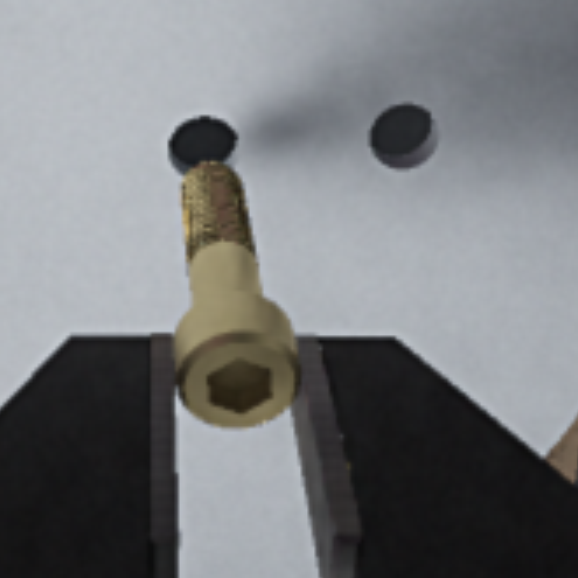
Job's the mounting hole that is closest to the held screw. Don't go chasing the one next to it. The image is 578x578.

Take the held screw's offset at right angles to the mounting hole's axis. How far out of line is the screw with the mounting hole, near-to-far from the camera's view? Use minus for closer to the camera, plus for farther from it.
+1 mm

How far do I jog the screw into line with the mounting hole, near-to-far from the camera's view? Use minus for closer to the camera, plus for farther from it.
-1 mm

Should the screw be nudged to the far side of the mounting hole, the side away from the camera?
No

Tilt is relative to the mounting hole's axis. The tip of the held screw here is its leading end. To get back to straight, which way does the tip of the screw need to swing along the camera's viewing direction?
Away from the camera

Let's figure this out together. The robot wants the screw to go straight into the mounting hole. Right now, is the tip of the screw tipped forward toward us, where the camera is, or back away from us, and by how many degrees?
Forward toward us, 5 degrees.

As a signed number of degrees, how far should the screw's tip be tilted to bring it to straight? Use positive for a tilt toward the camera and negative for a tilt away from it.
-5°
